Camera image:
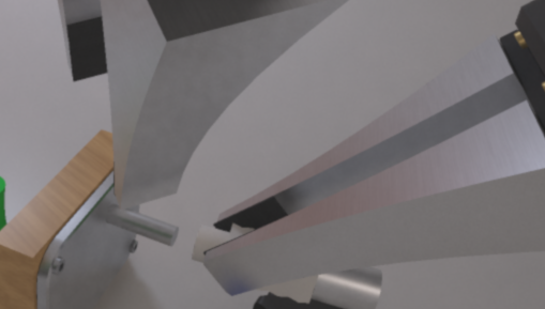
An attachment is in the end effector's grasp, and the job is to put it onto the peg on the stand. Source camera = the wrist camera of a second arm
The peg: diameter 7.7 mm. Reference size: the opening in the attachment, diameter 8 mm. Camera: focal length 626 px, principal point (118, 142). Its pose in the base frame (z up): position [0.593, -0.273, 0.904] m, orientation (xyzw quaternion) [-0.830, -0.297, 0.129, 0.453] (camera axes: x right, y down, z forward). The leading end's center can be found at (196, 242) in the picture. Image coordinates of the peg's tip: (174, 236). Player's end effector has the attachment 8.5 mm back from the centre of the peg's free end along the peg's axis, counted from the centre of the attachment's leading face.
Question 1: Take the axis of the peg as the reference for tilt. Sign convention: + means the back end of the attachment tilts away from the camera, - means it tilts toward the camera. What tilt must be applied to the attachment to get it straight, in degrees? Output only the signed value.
-6
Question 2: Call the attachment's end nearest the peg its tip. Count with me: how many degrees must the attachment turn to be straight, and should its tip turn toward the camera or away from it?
6 degrees, away from the camera.
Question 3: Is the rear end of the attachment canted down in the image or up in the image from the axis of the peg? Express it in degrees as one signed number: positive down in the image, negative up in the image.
-4
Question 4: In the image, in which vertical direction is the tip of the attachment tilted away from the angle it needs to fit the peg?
Down
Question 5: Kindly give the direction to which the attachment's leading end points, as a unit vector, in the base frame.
[-0.95, -0.32, 0.01]
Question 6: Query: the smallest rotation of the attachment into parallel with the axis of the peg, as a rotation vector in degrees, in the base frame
[0, -1, -7]
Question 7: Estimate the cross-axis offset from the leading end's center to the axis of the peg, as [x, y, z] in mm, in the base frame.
[-0.2, 0.9, -2.0]
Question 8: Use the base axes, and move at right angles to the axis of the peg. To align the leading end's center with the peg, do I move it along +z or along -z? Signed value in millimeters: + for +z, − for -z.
-2.0
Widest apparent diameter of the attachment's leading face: 36 px
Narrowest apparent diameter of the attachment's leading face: 3 px
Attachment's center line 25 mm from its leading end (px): (266, 262)
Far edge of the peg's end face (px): (176, 237)
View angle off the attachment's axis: 85 deg
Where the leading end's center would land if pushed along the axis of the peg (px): (174, 234)
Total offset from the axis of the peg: 2.2 mm
